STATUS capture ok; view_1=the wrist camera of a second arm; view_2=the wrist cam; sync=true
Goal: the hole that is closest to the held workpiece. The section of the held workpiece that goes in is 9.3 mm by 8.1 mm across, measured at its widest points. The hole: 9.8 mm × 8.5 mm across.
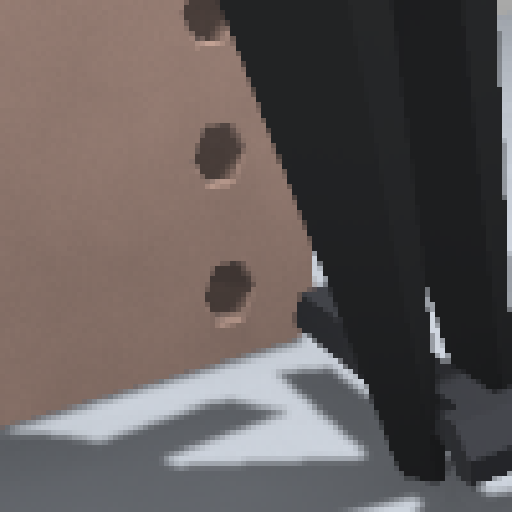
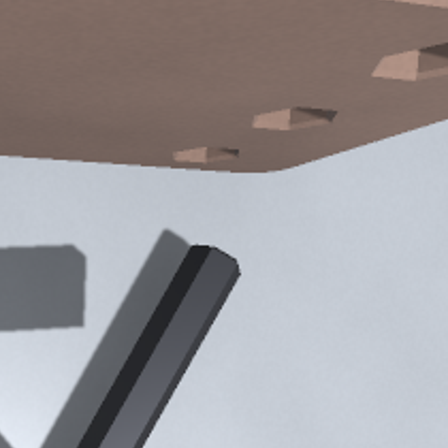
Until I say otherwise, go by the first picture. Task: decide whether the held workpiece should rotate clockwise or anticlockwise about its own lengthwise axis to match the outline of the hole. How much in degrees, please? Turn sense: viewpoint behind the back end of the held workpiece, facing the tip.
Clockwise, 13°
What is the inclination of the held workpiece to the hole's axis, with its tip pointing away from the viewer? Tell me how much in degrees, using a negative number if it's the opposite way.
28
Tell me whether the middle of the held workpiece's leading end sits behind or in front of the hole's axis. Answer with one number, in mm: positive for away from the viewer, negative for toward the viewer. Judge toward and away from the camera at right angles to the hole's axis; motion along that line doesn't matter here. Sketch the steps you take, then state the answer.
The first picture: tip at [321, 311], hole at [230, 293]
The second picture: tip at [217, 257], hole at [205, 155]
Let g be the gap along the axis, d the offset away from the first picture's camera, and s the offset downward in the first picture
s ≈ 0.6 mm
In the first picture it looks 13.8 mm out along the axis: 0.69 g + 0.73 d = 13.8
In the second picture it looks 15.7 mm out along the axis: 0.98 g + 0.15 d + 0.14 s = 15.7
Solving: g = 15.2 mm, d = 4.5 mm
Answer: 4.5
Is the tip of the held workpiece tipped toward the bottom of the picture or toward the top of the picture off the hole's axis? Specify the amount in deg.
Up, 9°
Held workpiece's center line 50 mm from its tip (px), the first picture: [431, 392]
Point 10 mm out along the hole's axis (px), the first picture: [275, 300]
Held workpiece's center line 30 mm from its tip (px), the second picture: [126, 418]
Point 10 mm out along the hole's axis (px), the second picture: [202, 221]
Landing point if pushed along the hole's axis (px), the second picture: [223, 159]
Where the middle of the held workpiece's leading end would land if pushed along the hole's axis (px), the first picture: [251, 300]
